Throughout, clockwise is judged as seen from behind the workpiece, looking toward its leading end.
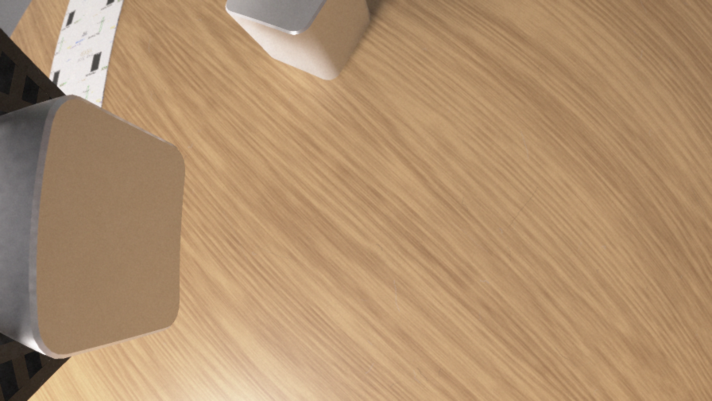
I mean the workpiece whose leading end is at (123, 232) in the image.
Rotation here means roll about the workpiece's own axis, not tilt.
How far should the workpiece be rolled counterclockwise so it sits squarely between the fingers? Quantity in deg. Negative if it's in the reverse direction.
-5
